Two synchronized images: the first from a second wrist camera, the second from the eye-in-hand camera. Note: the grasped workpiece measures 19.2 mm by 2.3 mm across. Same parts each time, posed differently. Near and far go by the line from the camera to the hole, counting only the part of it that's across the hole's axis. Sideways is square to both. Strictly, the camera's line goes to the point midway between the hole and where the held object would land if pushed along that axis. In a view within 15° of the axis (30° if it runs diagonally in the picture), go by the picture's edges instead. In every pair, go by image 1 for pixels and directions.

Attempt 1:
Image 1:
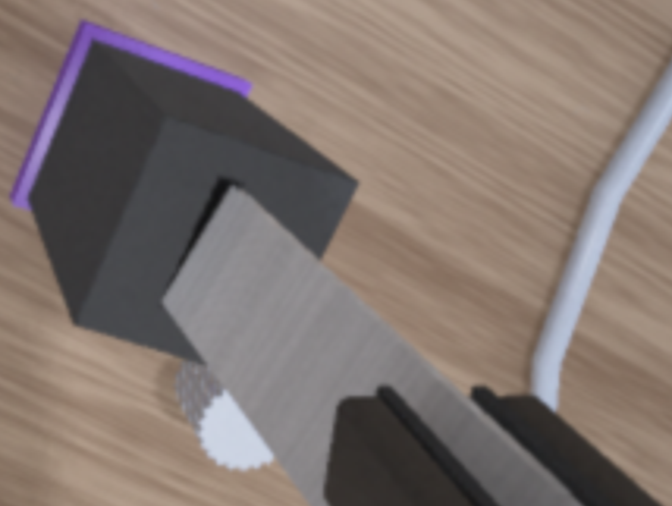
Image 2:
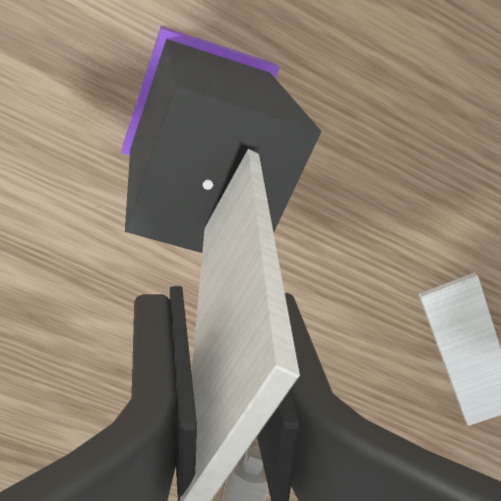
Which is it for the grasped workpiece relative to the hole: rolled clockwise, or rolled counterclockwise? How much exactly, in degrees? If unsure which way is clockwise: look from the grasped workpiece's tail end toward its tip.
clockwise, 6°
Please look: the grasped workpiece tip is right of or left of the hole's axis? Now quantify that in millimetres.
0.0 mm
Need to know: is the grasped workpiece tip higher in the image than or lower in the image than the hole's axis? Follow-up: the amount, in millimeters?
0.0 mm
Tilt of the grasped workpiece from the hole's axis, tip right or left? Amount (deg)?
left, 8°

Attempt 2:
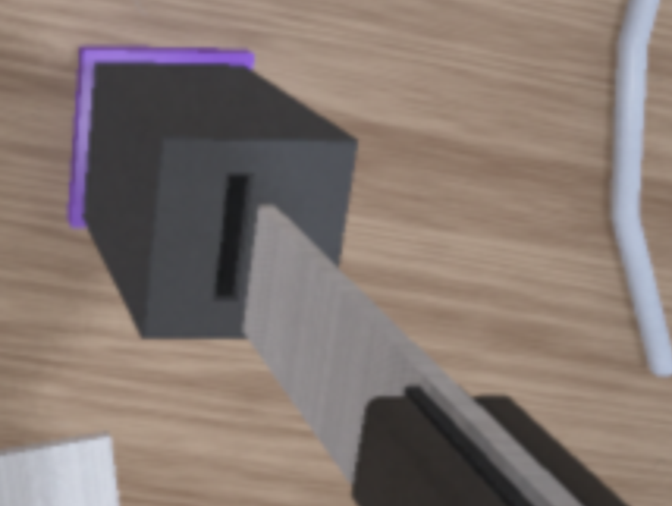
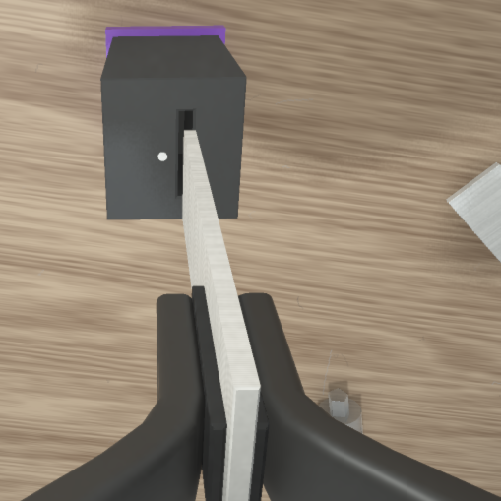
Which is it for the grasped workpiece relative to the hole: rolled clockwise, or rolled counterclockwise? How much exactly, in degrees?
0°
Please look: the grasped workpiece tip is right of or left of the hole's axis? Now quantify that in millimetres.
0.0 mm
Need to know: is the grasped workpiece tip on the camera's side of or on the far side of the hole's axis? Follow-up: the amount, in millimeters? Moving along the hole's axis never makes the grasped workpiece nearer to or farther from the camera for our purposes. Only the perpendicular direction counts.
0.0 mm
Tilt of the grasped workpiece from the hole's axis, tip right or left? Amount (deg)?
0°

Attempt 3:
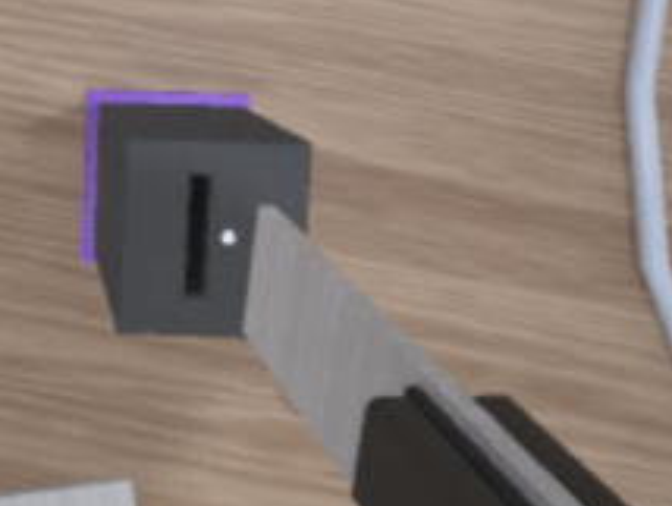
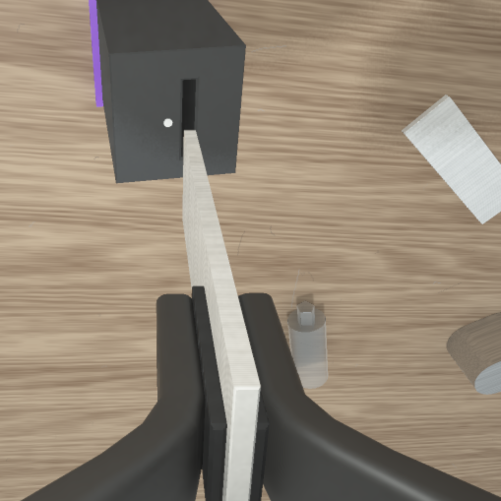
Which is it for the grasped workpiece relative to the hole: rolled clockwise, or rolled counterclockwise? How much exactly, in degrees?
clockwise, 1°
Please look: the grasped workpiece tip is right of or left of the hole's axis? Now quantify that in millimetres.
right, 4.3 mm
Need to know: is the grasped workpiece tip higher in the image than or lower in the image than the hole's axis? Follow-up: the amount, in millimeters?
higher, 1.0 mm
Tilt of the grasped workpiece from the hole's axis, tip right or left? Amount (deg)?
left, 7°

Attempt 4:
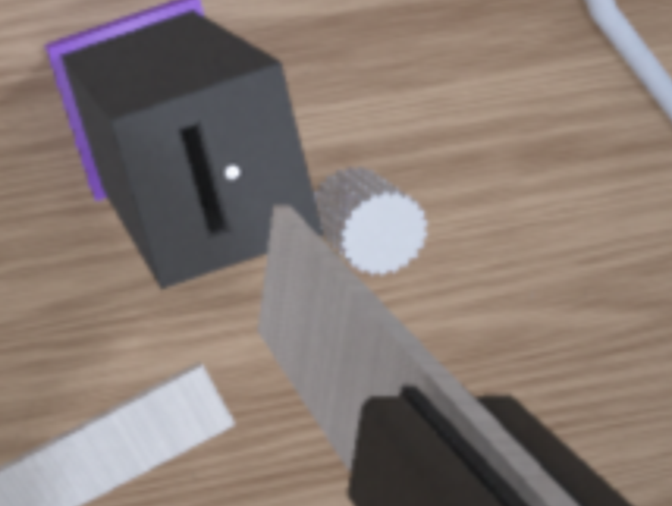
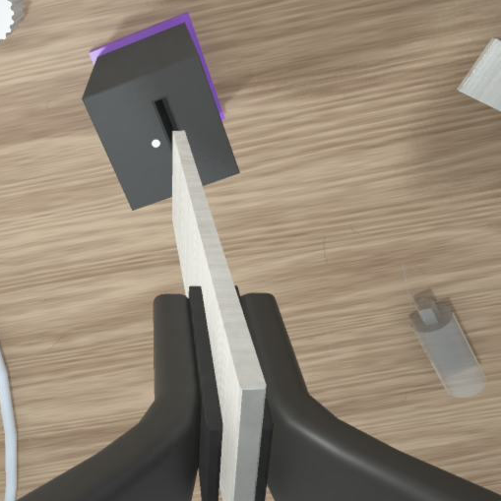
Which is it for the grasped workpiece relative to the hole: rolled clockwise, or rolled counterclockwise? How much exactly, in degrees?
clockwise, 21°
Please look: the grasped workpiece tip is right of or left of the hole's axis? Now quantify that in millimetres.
right, 0.6 mm
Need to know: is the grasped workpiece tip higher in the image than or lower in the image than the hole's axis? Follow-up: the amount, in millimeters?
lower, 2.3 mm
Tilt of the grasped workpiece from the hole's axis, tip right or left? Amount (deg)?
right, 2°

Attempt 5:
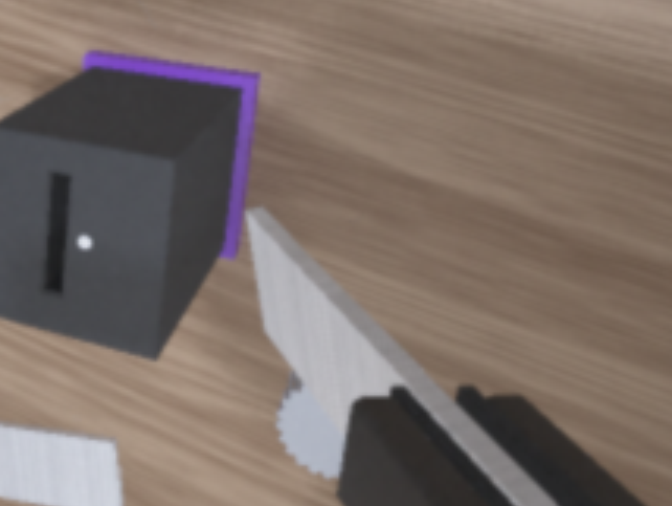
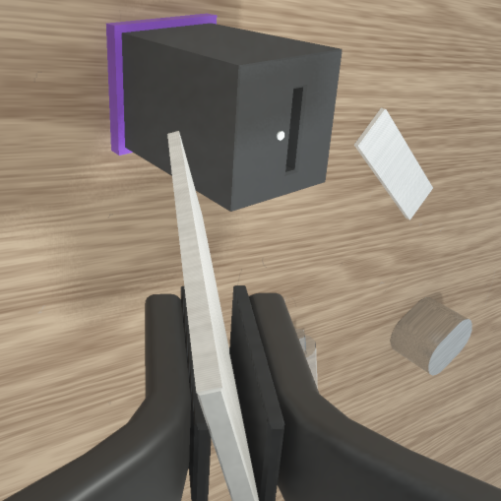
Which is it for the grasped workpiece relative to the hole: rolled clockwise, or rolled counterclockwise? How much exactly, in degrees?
counterclockwise, 15°
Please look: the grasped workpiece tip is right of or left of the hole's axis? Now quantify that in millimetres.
right, 31.9 mm
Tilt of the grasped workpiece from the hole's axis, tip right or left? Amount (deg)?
left, 31°

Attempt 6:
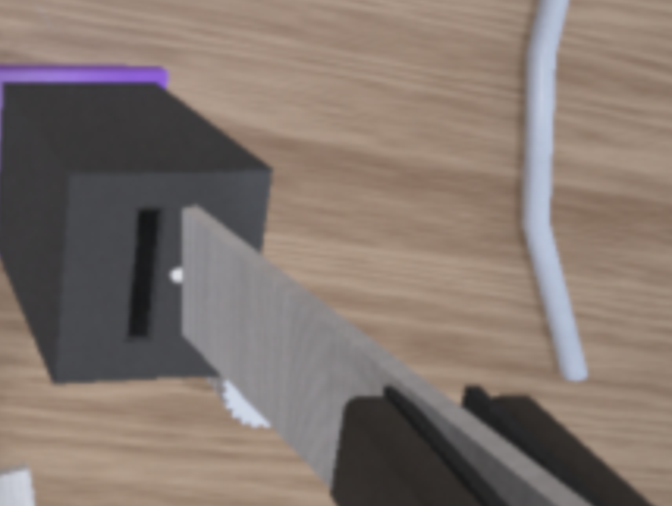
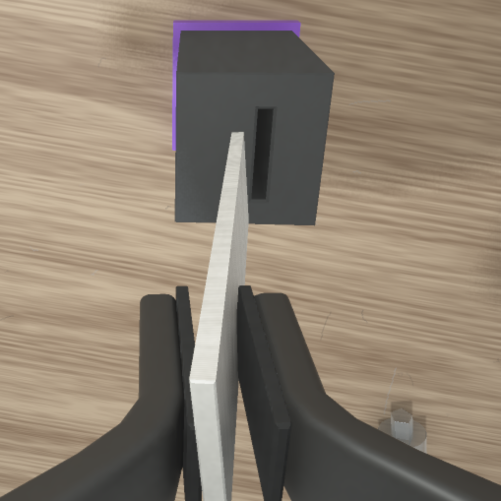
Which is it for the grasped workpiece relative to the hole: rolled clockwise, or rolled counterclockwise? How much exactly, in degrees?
counterclockwise, 6°
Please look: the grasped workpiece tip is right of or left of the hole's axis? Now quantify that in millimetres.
right, 5.3 mm
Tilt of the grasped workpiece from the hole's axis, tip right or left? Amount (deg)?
left, 5°
